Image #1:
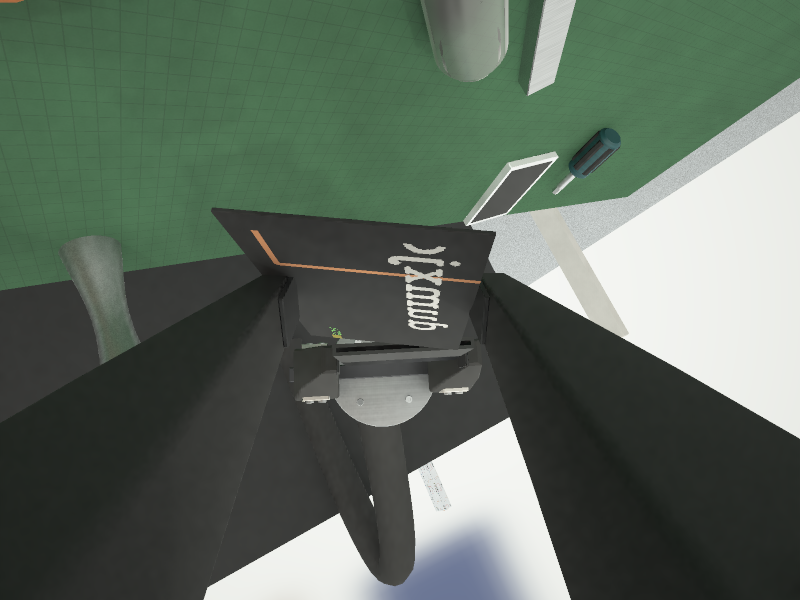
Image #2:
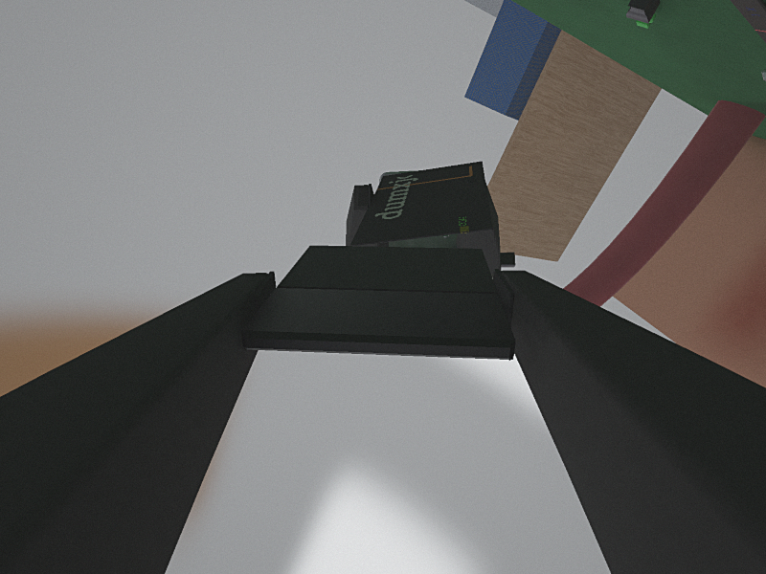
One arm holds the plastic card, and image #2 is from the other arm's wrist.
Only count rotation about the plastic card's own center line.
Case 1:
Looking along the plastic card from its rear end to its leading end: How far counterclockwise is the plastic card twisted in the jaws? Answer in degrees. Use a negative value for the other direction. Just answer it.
-7.9

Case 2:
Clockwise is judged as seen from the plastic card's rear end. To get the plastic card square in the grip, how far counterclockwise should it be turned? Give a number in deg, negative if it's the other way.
7.9

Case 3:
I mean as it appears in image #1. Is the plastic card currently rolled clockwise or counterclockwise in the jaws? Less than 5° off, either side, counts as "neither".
clockwise

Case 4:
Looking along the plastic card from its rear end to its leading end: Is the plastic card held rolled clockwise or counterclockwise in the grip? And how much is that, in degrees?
clockwise, 7.9°

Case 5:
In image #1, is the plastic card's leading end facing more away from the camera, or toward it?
away
